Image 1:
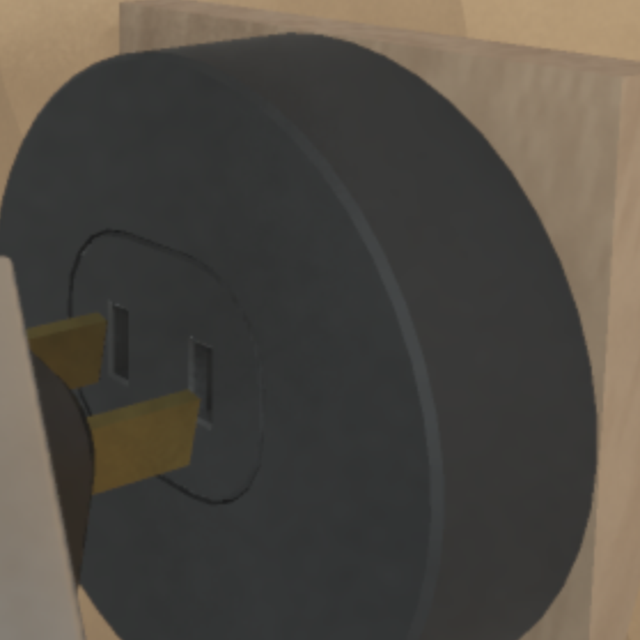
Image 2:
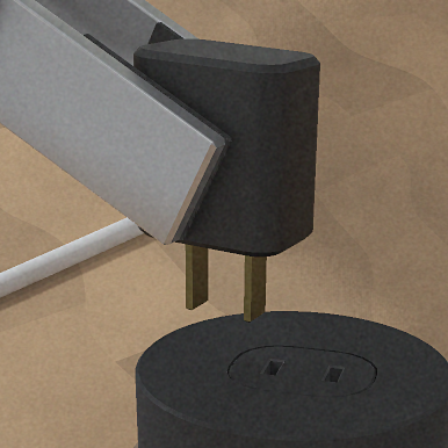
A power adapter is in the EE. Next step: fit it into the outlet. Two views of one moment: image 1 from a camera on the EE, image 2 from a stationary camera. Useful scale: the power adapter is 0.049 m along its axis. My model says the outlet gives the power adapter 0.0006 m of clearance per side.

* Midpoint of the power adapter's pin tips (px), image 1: (145, 384)
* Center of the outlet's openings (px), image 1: (157, 362)
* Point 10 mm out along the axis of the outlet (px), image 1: (74, 384)
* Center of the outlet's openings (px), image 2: (303, 370)
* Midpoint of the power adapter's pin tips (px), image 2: (225, 311)
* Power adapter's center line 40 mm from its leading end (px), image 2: (227, 104)
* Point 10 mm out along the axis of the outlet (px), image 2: (304, 324)
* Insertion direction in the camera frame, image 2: [-0.06, 0.90, 0.43]
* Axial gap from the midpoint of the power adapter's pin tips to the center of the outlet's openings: 1.3 cm
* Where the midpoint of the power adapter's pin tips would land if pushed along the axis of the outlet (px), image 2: (225, 372)
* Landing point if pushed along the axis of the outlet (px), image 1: (262, 352)
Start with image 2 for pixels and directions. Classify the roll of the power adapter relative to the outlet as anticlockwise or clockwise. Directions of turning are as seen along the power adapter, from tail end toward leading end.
Clockwise
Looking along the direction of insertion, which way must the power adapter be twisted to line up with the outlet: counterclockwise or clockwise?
counterclockwise
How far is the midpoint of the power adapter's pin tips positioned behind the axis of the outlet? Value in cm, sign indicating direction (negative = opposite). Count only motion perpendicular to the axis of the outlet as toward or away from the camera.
-0.2
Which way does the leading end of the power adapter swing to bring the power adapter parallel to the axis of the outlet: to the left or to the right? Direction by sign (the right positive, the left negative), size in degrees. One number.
1
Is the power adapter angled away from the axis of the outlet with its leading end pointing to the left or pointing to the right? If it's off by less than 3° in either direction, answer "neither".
neither
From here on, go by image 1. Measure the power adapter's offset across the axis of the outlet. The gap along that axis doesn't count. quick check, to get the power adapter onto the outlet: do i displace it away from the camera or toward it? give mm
away from the camera, 16 mm
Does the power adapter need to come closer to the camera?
No.
